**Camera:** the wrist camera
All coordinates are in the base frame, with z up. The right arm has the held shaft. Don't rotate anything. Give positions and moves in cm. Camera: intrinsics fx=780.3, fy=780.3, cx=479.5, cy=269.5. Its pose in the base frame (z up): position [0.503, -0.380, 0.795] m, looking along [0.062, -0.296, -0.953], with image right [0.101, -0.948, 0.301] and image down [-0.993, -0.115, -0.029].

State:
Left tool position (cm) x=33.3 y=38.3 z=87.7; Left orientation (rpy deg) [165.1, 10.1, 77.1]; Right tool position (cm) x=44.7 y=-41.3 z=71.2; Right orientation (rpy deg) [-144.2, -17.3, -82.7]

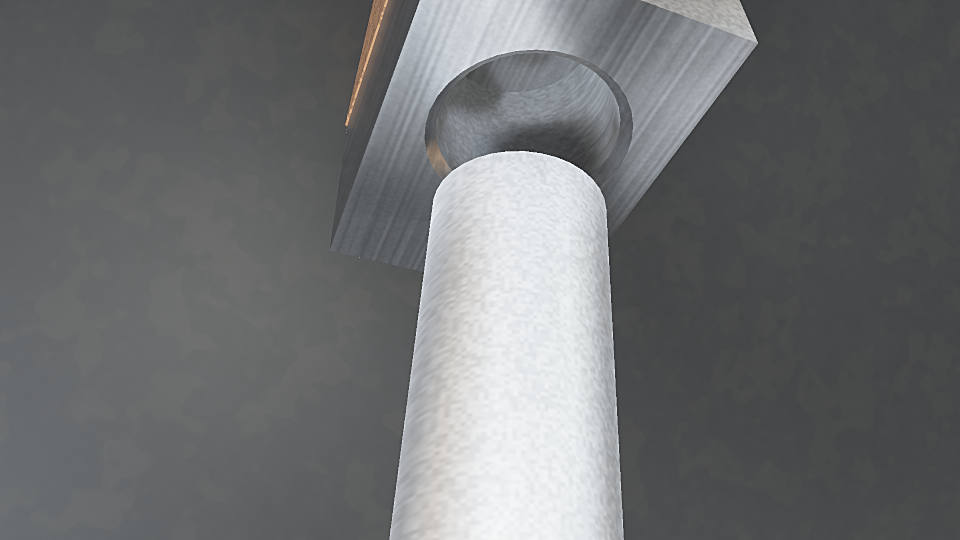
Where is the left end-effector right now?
x=33.3 y=38.3 z=87.7
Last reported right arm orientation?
[-144.2, -17.3, -82.7]
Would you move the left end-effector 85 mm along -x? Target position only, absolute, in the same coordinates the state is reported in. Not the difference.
x=24.8 y=38.3 z=87.7
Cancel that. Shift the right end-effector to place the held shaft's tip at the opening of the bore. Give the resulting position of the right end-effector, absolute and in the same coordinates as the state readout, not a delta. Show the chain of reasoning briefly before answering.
Now at x=44.7 y=-41.3 z=71.2
Move by x=1.2 y=0.0 z=0.3
x: 44.7 + 1.2 = 45.9
y: -41.3 + 0.0 = -41.3
z: 71.2 + 0.3 = 71.5
Final answer: x=45.9 y=-41.3 z=71.5
